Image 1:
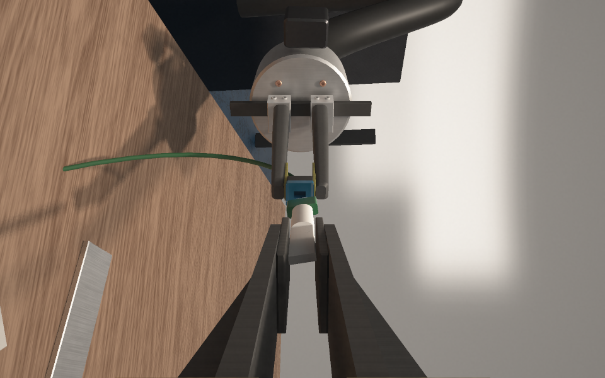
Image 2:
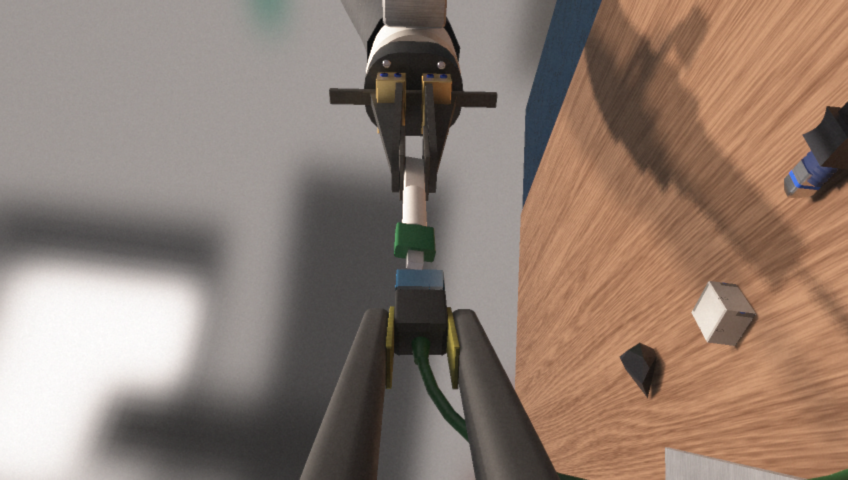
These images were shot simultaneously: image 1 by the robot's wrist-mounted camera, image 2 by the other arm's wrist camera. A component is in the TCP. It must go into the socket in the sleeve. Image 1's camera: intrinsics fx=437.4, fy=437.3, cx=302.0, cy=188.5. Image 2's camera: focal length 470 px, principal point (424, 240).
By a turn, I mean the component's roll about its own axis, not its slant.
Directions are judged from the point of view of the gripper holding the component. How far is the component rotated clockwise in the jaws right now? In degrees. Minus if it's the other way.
-9
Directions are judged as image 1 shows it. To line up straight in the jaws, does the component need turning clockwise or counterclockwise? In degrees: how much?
9° clockwise
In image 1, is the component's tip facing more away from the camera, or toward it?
away
